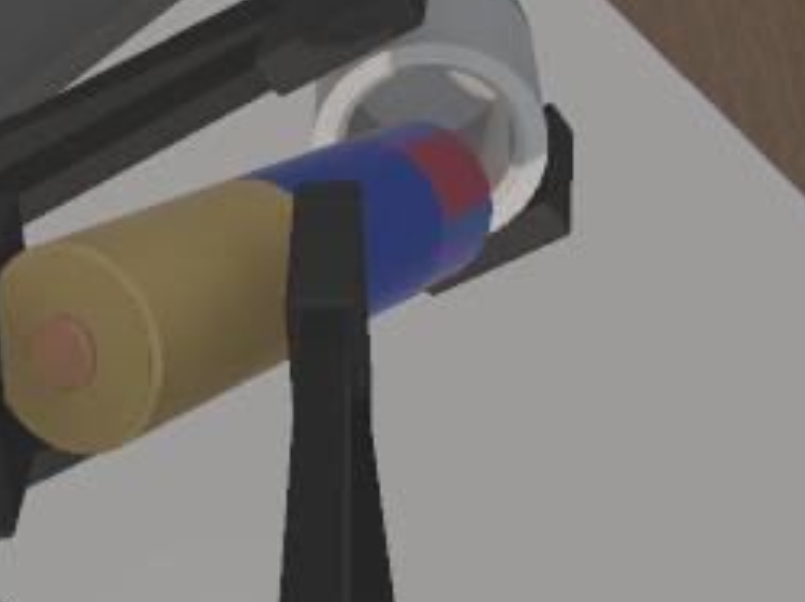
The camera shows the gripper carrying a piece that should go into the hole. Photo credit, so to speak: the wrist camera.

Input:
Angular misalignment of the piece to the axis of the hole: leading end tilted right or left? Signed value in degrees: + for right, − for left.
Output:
27
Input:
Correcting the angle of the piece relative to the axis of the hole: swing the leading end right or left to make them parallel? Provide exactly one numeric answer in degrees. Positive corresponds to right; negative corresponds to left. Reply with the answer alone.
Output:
-27
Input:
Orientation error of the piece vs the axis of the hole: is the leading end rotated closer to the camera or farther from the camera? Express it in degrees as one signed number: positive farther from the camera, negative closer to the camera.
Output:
20
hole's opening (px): (430, 148)
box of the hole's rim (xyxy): [345, 73, 515, 221]
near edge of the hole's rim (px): (426, 72)
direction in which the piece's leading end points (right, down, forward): [0.47, -0.18, 0.87]
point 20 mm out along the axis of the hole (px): (435, 238)
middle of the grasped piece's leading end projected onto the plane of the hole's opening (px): (417, 142)
